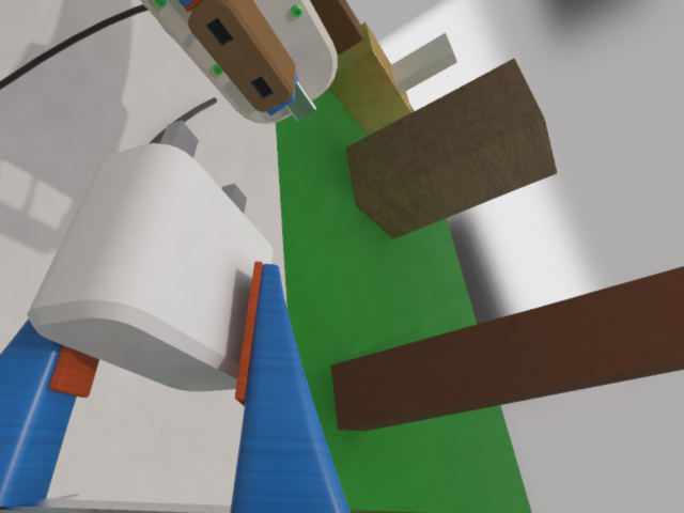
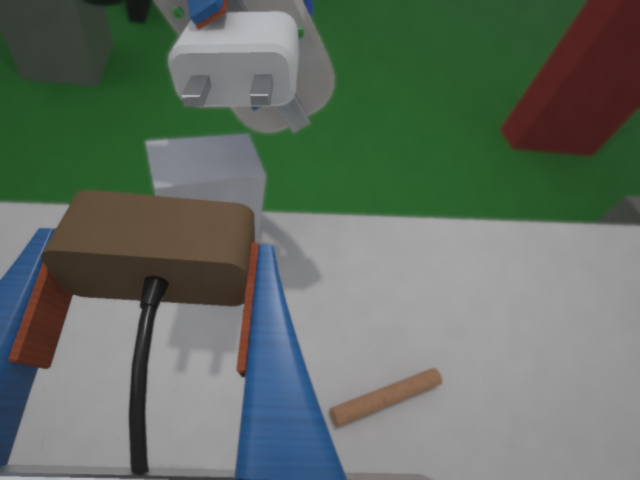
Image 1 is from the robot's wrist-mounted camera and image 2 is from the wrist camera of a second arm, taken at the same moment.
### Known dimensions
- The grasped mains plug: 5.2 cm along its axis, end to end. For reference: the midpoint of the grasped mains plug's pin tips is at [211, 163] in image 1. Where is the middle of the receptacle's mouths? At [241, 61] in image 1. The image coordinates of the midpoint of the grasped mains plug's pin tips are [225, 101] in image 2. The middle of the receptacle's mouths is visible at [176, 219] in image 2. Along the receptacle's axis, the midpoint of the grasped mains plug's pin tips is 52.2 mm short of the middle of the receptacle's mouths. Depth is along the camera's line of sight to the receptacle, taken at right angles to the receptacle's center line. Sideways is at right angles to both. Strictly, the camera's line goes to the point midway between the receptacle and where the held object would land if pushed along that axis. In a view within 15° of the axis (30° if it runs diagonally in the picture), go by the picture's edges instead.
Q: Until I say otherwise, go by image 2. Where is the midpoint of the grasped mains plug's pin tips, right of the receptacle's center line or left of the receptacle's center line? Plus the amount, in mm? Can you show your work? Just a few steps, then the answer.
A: Tip at [225, 101], receptacle at [176, 219]
Gap along the axis ≈ 52.2 mm
Pushed straight in, it lands at [191, 219]
Its miss has a component of 14.5 px right
Scale that way ≈ 4.44 px/mm
Offset = 14.5 / 4.44 = 3.3 mm
So: 3.3 mm right
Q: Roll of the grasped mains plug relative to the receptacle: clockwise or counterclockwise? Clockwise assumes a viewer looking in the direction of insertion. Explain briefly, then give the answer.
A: Across its tip, its midline runs from [182, 101] to [269, 100]
Matched to the receptacle, that would run from [181, 96] to [269, 105]
So it's rolled about 8° clockwise
So: clockwise
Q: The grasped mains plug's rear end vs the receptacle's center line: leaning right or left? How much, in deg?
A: 1° right
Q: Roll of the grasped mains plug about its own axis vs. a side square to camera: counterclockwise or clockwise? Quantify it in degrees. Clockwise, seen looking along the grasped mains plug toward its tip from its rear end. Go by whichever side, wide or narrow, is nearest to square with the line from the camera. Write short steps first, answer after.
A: Across its tip, its midline runs from [182, 101] to [269, 100]
Square to the camera, that would run from [181, 82] to [267, 118]
So it's rolled about 27° clockwise
So: 27° clockwise
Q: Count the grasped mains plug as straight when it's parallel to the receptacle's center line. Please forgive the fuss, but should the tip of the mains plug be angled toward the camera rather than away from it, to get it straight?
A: No
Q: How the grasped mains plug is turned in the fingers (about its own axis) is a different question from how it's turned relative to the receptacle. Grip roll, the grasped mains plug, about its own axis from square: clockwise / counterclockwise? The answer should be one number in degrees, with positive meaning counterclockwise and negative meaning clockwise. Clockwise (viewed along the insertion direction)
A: 26
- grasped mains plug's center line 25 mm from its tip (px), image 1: [189, 244]
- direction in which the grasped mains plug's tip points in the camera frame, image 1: [0.03, -0.84, 0.54]
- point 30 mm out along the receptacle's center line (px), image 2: [201, 142]
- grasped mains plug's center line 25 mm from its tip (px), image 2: [236, 68]
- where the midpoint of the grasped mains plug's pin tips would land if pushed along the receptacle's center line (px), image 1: [235, 52]
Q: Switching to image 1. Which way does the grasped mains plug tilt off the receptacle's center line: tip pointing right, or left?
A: right
